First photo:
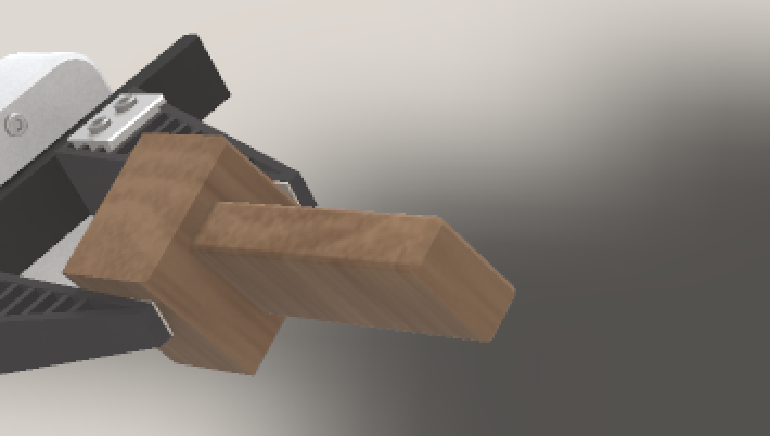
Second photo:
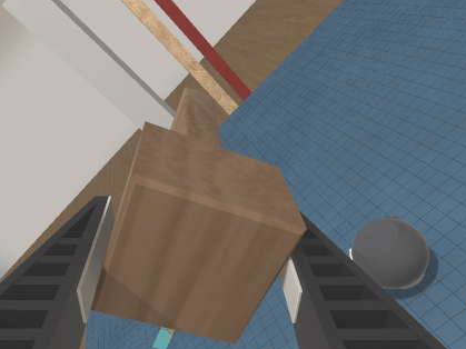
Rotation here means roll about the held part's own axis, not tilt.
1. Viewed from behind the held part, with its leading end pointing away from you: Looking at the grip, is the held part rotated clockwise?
yes

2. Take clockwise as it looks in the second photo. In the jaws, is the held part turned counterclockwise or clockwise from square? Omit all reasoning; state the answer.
clockwise

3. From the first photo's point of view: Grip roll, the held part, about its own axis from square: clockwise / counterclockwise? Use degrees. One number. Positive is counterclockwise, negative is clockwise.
20

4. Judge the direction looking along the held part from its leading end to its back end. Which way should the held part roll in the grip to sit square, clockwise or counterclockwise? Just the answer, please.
clockwise
